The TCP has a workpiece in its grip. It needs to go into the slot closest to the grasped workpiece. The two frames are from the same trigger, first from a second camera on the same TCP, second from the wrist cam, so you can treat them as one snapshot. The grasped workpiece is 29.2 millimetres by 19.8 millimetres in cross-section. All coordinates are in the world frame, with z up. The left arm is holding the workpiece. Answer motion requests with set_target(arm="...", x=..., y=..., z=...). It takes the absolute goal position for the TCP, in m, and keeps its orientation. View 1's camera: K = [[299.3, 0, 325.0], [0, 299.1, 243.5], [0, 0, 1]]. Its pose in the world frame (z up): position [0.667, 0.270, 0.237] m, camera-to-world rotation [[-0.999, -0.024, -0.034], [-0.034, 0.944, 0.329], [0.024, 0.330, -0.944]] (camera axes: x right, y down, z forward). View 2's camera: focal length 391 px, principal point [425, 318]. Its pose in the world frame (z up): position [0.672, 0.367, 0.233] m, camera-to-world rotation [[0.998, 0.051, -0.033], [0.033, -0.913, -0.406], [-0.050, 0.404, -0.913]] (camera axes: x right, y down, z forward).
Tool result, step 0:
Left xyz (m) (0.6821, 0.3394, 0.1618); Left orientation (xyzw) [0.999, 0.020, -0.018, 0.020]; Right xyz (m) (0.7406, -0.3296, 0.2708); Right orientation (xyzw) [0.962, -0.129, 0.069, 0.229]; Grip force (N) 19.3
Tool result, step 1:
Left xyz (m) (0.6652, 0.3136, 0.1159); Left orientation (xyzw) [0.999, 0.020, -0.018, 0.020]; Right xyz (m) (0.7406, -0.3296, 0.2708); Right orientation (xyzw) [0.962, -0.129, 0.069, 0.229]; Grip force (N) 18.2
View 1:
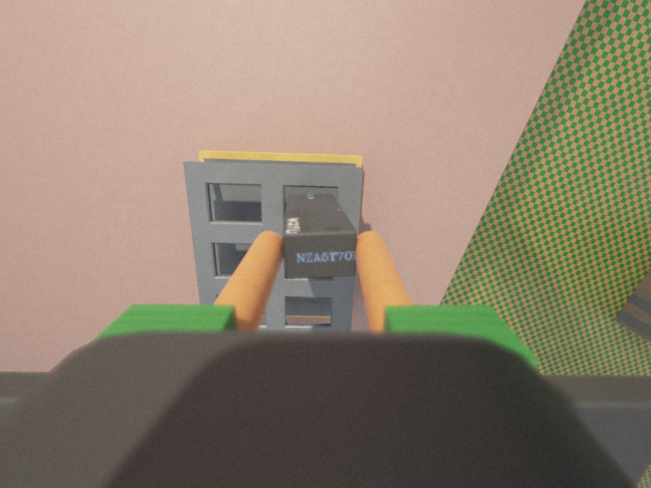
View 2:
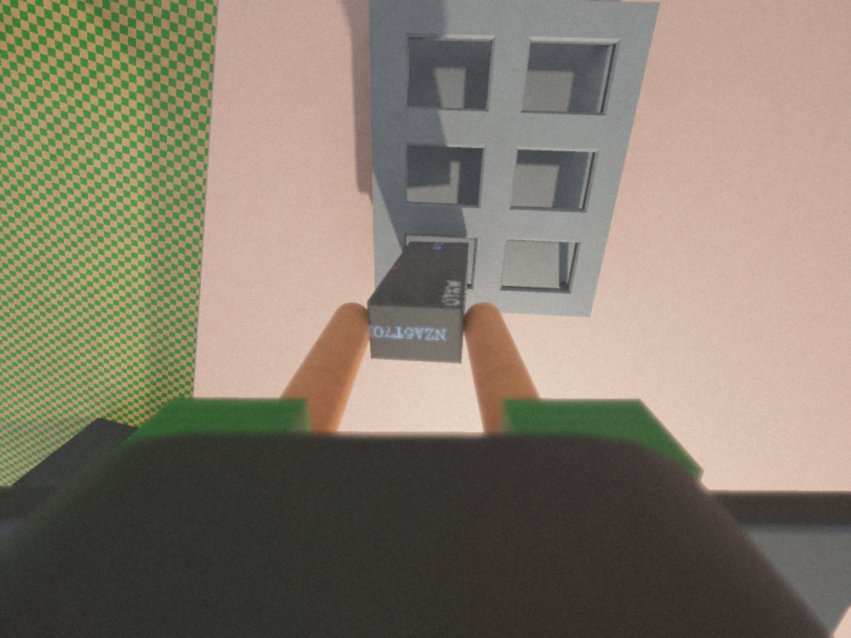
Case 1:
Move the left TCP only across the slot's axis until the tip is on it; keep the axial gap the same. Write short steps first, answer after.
Now at (0.6652, 0.3136, 0.1159)
Move by (0.0001, -0.0011, 0.0000)
x: 0.6652 + 0.0001 = 0.6653
y: 0.3136 - 0.0011 = 0.3125
z: 0.1159 + 0.0000 = 0.1159
=> set_target(arm="left", x=0.6653, y=0.3125, z=0.1159)
